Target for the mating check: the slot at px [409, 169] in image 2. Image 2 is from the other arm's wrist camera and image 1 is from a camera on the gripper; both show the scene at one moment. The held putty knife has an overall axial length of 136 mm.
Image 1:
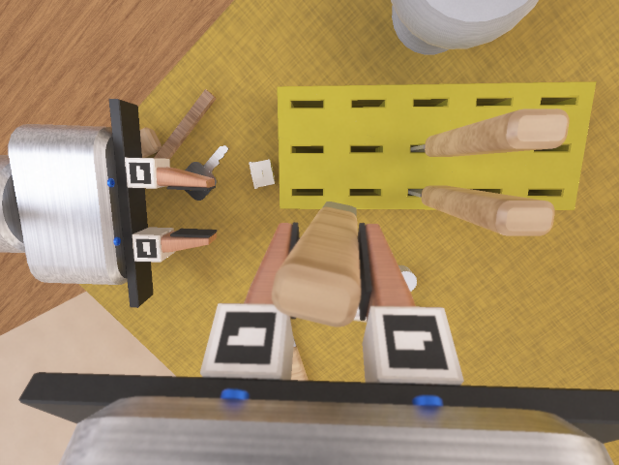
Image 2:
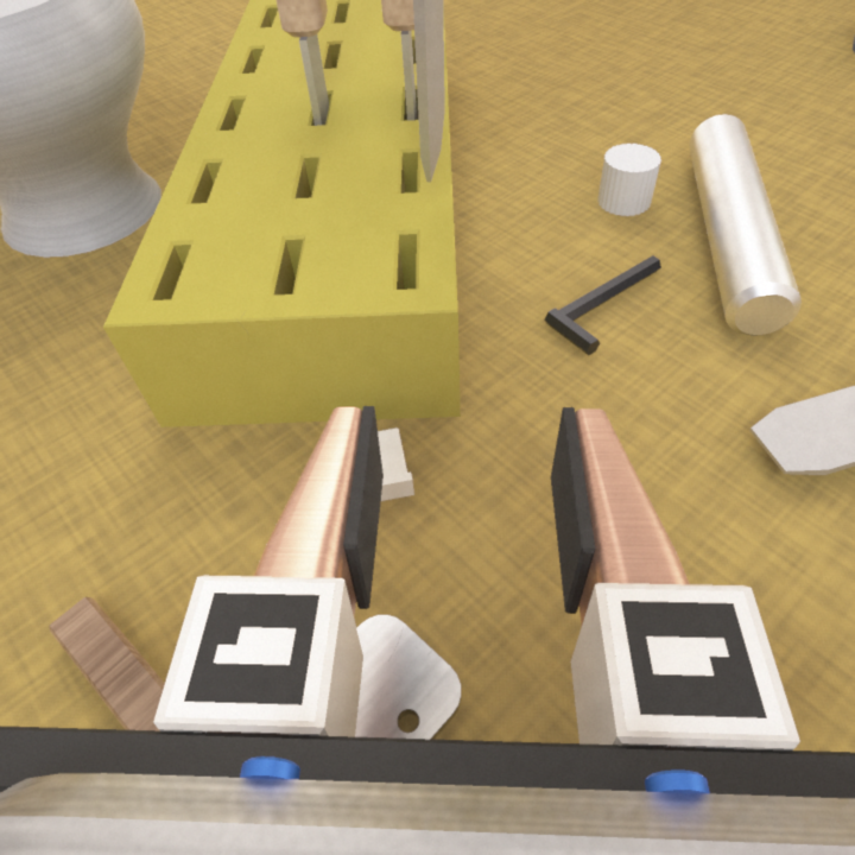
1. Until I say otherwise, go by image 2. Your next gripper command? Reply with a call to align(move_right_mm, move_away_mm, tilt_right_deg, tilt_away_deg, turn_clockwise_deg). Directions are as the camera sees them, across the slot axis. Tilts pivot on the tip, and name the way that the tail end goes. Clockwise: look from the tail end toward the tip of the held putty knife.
align(-6.0, 15.8, -1, 5, -11)
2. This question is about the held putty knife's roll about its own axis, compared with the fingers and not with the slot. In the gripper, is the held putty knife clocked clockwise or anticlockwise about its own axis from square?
Clockwise
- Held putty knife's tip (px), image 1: x=341, y=204
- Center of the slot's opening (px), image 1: x=365, y=192
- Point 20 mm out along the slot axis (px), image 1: x=369, y=195
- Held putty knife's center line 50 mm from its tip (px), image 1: x=337, y=219
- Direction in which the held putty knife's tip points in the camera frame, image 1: [0.14, -0.22, 0.97]
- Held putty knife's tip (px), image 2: x=433, y=165
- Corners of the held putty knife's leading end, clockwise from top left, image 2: x=436, y=149, x=440, y=149, x=431, y=182, x=426, y=181
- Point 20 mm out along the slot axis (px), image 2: x=402, y=90
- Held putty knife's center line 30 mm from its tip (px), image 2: x=429, y=27
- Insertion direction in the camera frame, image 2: [0.05, 0.63, 0.78]
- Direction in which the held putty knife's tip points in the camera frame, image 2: [0.03, 0.56, 0.83]
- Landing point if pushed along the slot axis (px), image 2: x=435, y=202
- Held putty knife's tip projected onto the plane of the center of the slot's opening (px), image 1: x=340, y=202
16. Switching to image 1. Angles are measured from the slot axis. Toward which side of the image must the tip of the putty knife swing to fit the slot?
Left
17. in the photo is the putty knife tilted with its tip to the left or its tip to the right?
right
